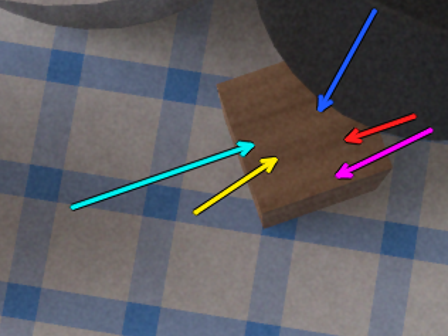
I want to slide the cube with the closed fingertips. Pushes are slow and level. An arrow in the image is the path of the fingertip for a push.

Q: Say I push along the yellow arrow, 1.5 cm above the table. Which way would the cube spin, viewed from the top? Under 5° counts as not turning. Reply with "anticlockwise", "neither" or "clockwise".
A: neither
